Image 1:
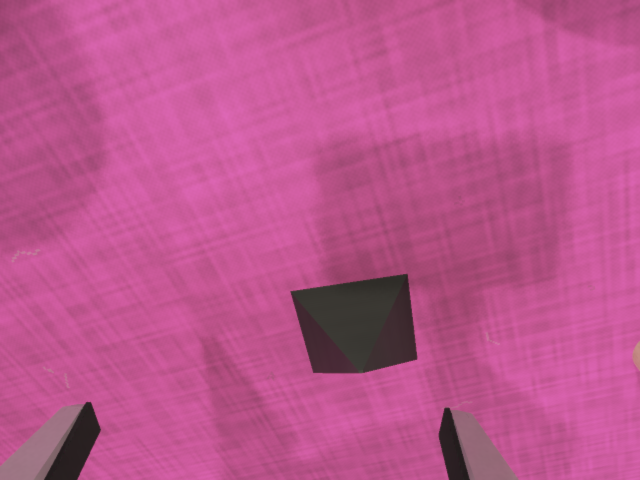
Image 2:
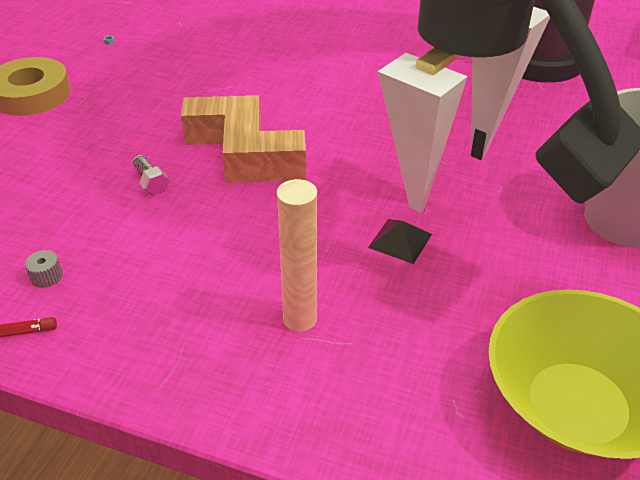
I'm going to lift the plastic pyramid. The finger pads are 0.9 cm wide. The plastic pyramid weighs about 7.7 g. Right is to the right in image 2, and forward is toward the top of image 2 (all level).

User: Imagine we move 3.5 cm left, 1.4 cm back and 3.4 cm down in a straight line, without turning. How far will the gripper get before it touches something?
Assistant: All the way
